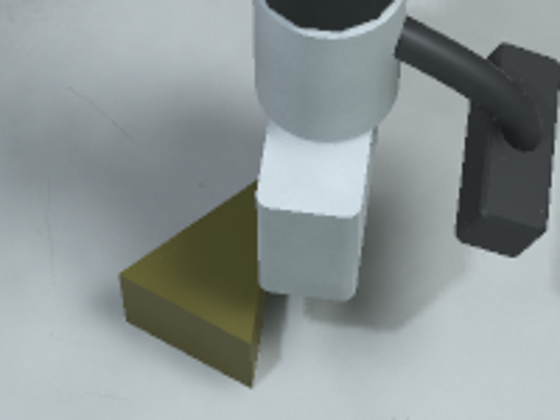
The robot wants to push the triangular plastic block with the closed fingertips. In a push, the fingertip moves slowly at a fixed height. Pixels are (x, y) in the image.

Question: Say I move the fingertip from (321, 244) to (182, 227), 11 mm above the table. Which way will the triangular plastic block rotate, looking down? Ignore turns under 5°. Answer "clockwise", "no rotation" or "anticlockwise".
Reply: anticlockwise
